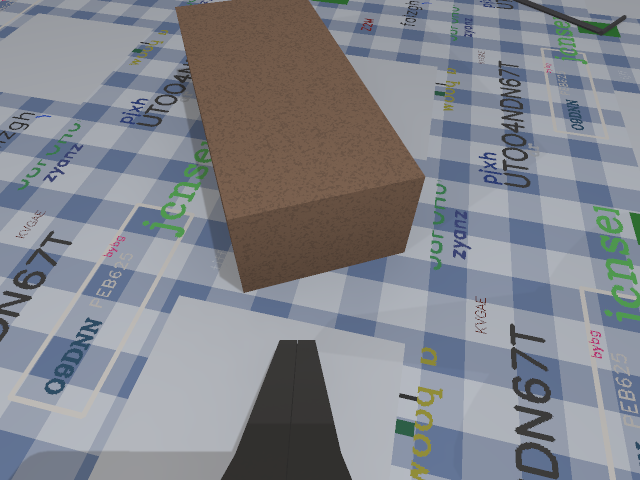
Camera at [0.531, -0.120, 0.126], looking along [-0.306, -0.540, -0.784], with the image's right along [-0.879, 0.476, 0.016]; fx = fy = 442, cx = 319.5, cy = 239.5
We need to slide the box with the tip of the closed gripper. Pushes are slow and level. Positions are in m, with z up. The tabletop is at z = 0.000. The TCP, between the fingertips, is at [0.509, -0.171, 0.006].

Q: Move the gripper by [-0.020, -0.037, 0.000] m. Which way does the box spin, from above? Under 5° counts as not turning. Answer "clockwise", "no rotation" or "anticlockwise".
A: no rotation
